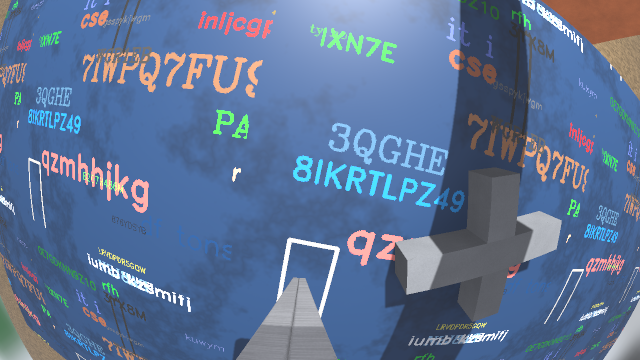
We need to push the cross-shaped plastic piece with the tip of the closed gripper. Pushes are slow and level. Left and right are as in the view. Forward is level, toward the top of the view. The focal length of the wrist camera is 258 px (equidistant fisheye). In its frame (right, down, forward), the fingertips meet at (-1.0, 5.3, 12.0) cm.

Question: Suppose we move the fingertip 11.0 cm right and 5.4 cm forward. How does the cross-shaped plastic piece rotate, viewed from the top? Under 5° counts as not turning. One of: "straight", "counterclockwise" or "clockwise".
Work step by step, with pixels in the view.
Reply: The push goes from (299, 287) to (509, 180).
In the view, it goes mostly right.
The center of mass is at (488, 248). Projected to the push's height, it's at (494, 252).
The push's line passes above the center of mass.
Pushing right, above the center of mass, turns it clockwise.
Answer: clockwise

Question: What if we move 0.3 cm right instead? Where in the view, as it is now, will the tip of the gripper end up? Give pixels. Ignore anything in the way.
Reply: (306, 287)
